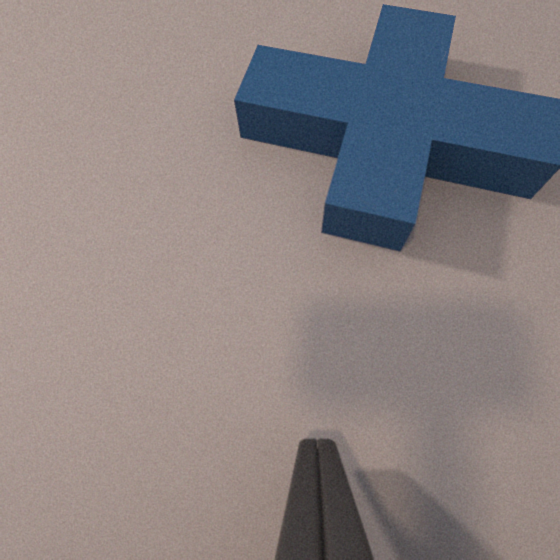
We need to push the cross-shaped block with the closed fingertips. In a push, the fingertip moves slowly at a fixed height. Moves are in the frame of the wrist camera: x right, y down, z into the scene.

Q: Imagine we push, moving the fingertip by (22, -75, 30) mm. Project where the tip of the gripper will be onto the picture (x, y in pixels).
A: (381, 157)

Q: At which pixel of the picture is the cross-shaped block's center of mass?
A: (391, 120)

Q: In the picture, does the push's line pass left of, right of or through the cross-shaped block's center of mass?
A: Through it

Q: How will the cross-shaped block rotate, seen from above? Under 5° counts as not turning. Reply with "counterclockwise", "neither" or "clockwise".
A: neither
